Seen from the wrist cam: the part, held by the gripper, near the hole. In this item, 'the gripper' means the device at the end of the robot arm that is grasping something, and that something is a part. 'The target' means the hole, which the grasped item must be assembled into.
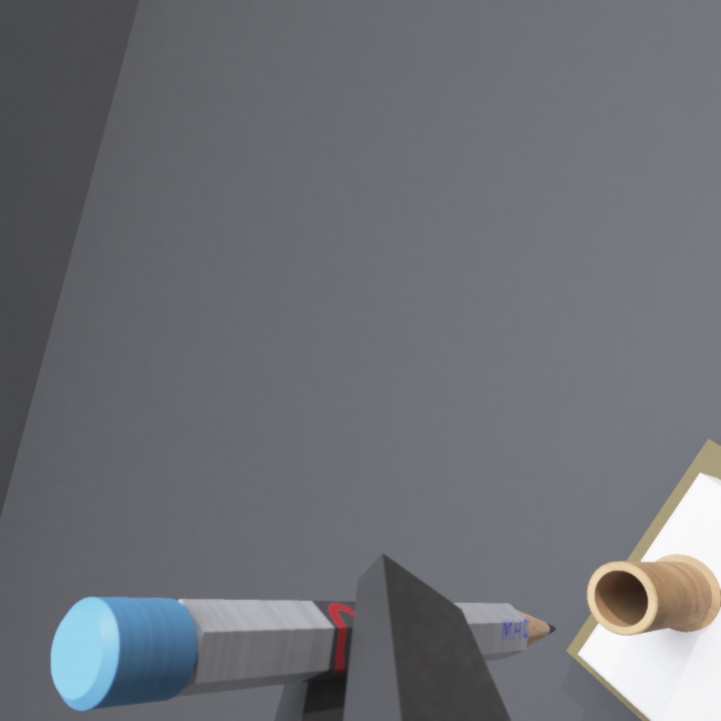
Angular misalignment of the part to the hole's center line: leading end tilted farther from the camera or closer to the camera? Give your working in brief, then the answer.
Leading end at x=553, y=628
50 mm back along its center line: x=426, y=635
If it were straight, that would be at x=411, y=650
The difference has a component of 16.4 px closer to the camera
At about 5.29 px/mm, that's 16.4 / 5.29 = 3.1 mm
Its back end leans asin(3.1 / 50) = 4° that way, so its leading end points farther from the camera
Answer: farther

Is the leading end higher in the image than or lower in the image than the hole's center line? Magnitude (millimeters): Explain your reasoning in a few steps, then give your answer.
Leading end at x=553, y=628, hole at x=620, y=598
Gap along the axis ≈ 22.6 mm
Pushed straight in, it lands at x=597, y=621
Its miss has a component of 20.4 px down in the image
Scale that way ≈ 4.75 px/mm
Offset = 20.4 / 4.75 = 4.3 mm
Answer: lower, 4.3 mm

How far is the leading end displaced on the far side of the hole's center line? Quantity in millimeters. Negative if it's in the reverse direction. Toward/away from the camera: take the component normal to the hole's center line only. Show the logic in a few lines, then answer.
Leading end at x=553, y=628, hole at x=620, y=598
Gap along the axis ≈ 22.6 mm
Pushed straight in, it lands at x=597, y=621
Its miss has a component of 28.3 px farther from the camera
Scale that way ≈ 4.26 px/mm
Offset = 28.3 / 4.26 = 6.6 mm
Answer: 6.6

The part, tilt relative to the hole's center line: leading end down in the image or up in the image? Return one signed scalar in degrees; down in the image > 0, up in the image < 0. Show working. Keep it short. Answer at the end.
Leading end at x=553, y=628
50 mm back along its center line: x=426, y=635
If it were straight, that would be at x=411, y=650
The difference has a component of 13.3 px up in the image
At about 6.96 px/mm, that's 13.3 / 6.96 = 1.9 mm
Its back end leans asin(1.9 / 50) = 2° that way, so its leading end points down in the image
Answer: 2
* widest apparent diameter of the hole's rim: 59 px
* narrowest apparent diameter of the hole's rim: 52 px
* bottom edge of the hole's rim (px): x=627, y=627
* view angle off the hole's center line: 21°
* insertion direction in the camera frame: [0.63, 0.20, 0.75]
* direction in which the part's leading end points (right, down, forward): [0.59, 0.25, 0.77]
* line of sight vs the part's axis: 22°
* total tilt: 4°
